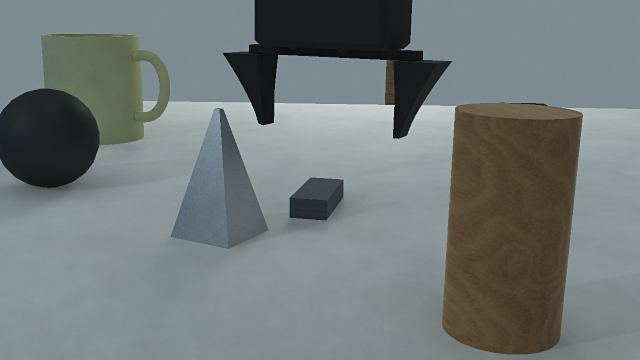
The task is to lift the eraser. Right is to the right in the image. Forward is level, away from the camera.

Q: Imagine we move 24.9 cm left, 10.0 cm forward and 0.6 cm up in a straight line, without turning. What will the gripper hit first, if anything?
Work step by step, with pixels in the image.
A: Path of the gripper's tip: (330, 130) to (16, 97)
Height above the table: 4.7 cm to 5.3 cm
Nothing is in the way.
Answer: Nothing
